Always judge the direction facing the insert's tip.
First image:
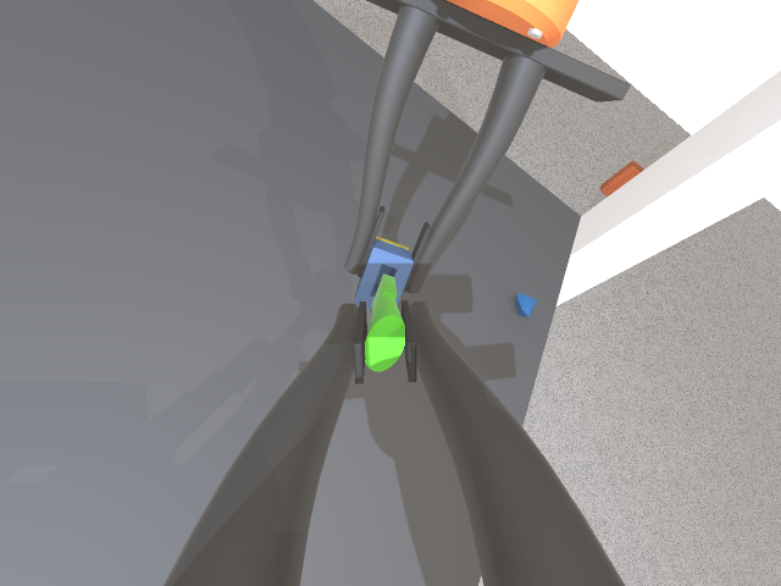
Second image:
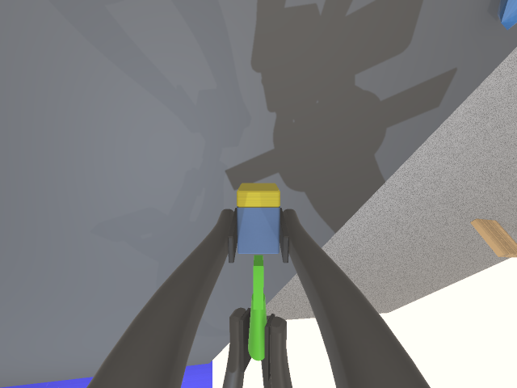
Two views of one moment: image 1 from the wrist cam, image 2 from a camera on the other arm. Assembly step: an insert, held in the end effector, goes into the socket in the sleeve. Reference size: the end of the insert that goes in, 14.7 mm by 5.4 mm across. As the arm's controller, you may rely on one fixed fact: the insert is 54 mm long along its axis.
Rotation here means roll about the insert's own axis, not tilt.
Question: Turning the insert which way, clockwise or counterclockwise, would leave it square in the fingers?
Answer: clockwise
